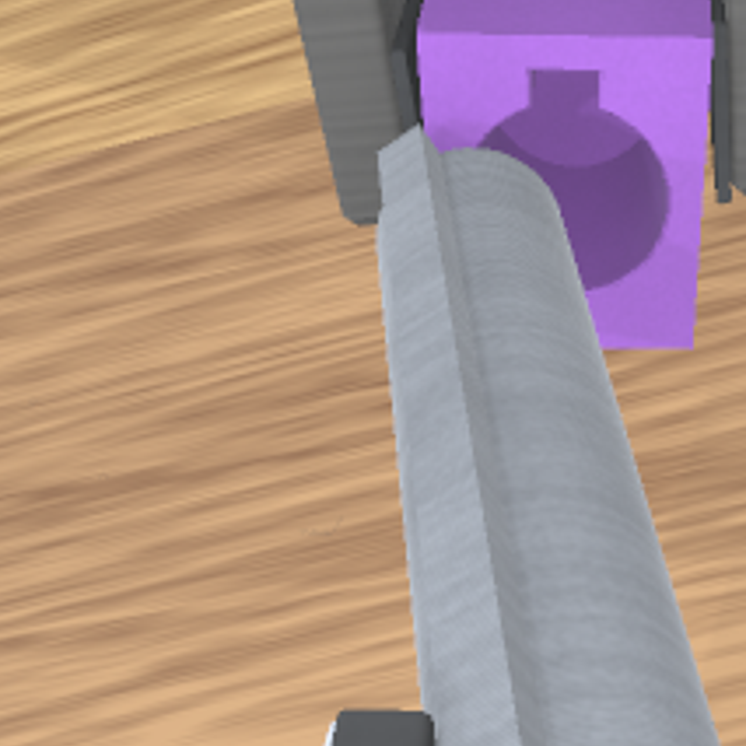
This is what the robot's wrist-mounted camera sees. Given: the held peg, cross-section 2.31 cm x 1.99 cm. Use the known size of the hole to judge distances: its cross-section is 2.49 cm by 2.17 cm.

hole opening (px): (565, 204)
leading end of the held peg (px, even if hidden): (469, 235)
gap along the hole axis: 1.9 mm
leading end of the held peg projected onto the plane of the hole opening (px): (471, 226)
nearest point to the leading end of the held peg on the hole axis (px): (565, 213)
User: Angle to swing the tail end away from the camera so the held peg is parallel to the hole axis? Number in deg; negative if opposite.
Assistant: 5
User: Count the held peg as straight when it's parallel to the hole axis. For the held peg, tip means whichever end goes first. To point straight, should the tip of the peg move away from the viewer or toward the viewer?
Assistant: toward
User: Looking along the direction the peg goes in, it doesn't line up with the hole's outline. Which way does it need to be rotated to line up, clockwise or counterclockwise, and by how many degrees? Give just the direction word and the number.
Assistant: clockwise 30
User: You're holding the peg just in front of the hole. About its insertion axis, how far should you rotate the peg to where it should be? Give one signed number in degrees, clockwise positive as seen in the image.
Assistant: +30°
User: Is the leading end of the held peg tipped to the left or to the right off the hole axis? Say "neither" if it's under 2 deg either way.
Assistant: left
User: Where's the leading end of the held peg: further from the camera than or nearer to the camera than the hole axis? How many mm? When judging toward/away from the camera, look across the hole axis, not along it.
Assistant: further, 4.0 mm
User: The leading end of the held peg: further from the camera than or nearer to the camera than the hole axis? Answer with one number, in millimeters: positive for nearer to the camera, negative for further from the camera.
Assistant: -4.0
